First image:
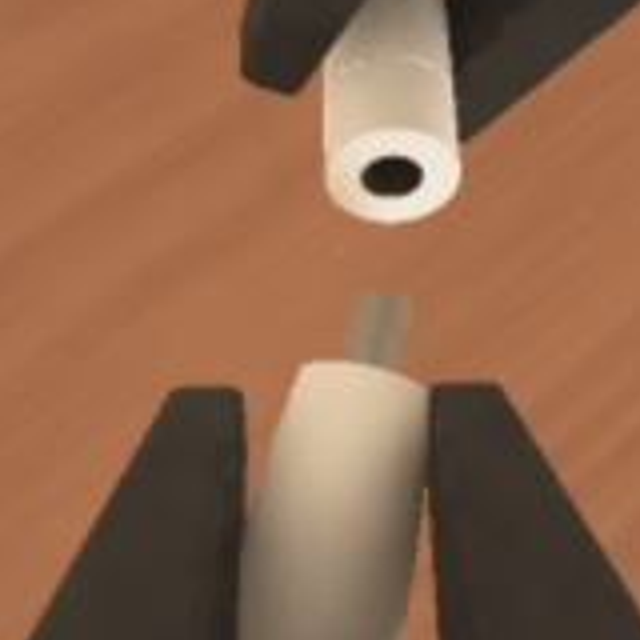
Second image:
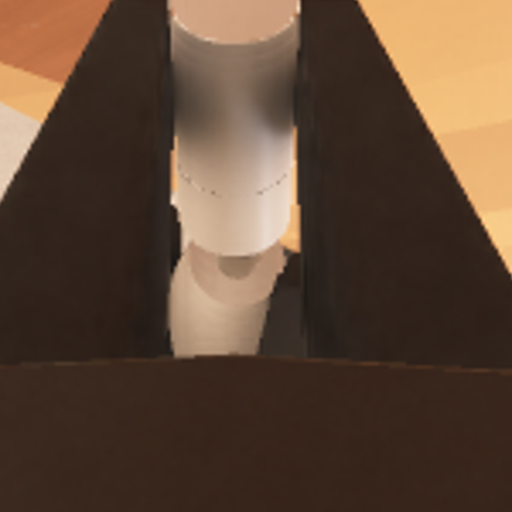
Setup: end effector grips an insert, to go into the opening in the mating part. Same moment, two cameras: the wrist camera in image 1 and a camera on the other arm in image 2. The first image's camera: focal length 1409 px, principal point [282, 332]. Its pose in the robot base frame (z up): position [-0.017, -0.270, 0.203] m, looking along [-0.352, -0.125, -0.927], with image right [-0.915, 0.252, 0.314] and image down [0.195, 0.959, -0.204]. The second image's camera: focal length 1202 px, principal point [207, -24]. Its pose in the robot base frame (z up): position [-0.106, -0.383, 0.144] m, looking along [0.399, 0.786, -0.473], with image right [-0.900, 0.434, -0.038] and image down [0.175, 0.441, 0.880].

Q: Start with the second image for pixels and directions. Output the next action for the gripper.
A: Swing the insert's back end 6° right and 21° toward the camera, pivoting on its tip. Move the insert 0.1 cm left and 0.4 cm toward the camera. Then push it straight in.
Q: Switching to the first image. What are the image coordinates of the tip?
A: [384, 302]
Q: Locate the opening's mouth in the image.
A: [392, 177]
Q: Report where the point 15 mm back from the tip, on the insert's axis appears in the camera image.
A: [338, 504]
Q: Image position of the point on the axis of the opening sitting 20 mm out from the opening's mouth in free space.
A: [404, 407]
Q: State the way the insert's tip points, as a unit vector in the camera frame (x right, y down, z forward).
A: [0.23, -0.92, 0.31]
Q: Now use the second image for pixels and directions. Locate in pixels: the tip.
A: [243, 238]
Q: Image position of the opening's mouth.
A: [234, 210]
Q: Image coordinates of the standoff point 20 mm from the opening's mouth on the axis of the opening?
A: [234, 345]
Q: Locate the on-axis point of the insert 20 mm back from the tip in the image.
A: [224, 295]
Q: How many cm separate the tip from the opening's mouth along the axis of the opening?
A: 0.8 cm
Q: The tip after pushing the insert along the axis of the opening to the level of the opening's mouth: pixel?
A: [244, 177]
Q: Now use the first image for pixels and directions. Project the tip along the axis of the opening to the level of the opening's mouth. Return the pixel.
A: [380, 212]
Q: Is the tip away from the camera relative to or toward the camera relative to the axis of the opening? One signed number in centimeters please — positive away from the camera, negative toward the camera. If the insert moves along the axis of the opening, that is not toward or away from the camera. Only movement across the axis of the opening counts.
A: +0.4
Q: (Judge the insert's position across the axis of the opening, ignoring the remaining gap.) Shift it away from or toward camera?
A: Toward
